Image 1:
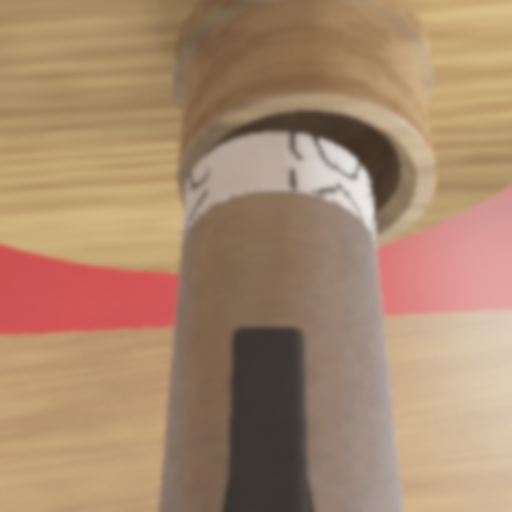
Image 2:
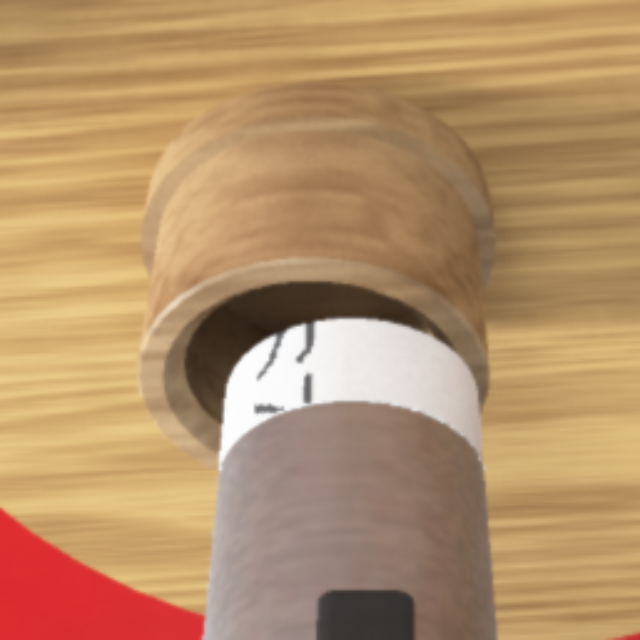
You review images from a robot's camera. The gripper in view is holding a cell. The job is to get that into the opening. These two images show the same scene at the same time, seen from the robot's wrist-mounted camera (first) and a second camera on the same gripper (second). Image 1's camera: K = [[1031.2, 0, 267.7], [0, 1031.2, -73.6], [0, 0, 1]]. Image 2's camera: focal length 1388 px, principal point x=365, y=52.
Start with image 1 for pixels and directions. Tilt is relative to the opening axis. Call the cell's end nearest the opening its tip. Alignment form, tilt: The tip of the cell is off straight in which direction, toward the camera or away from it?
The tip is off straight by 2° away from the camera.

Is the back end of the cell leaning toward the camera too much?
Yes

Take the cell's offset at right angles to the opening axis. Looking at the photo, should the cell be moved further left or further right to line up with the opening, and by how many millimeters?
Further right, 4.1 mm

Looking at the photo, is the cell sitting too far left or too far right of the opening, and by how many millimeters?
Too far left, 4.1 mm

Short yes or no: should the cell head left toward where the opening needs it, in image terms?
No
